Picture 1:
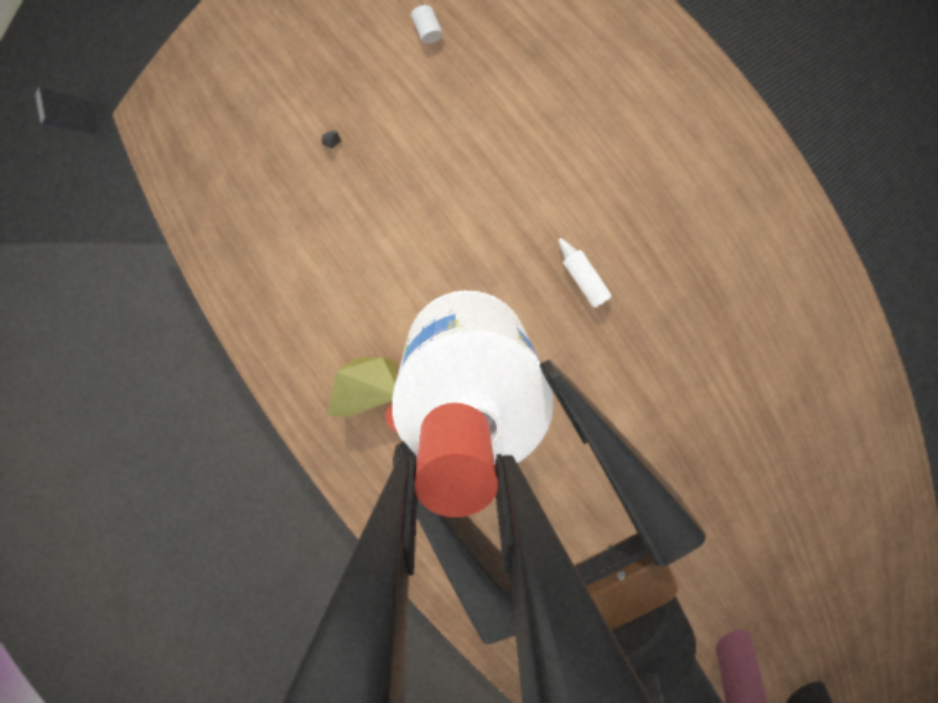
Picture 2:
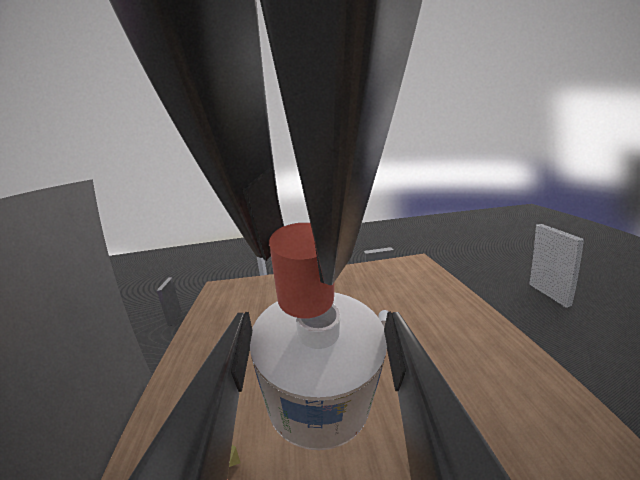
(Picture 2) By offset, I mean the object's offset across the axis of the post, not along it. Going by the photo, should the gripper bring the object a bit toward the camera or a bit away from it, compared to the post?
A bit toward the camera, 6.1 mm.
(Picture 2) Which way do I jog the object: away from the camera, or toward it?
toward
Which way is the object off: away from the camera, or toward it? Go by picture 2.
away
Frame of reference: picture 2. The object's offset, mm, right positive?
-5.4 mm
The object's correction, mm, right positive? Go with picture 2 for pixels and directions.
5.4 mm
